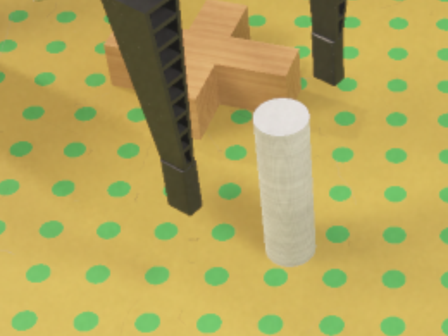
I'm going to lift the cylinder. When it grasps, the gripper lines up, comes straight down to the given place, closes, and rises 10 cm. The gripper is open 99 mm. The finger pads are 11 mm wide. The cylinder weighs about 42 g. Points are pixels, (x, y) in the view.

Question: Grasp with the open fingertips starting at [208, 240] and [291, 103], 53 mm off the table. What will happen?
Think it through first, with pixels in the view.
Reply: Way in: clear.
The fingers overlap it by 38 mm from their tips.
They only catch its edge, so the first finger pushes it aside.
Answer: A finger catches its edge, and pushes it aside.
